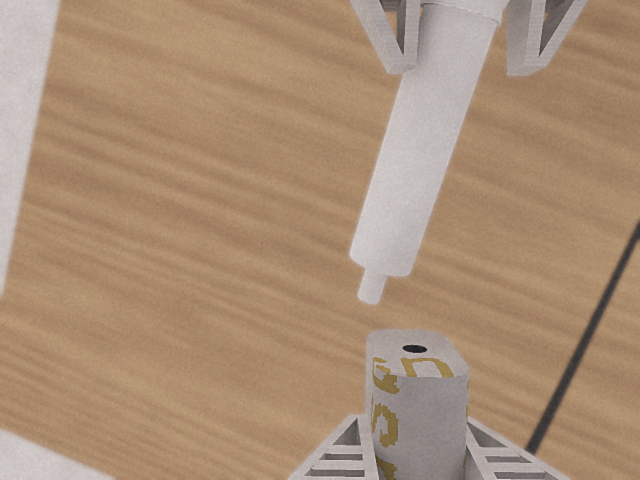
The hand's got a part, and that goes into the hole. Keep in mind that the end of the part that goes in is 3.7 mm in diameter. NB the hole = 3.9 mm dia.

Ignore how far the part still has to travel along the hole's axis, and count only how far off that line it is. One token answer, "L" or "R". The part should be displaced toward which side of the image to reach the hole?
R
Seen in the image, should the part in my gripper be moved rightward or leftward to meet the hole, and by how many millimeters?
Rightward, 8 mm
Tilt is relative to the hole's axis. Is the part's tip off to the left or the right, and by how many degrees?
The left, 16°
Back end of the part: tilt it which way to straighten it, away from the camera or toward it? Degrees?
Away from the camera, 9°
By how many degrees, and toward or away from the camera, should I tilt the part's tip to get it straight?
9 degrees, toward the camera.
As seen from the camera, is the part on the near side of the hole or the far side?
far
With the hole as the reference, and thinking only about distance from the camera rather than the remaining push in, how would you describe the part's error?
Further from the camera than the target
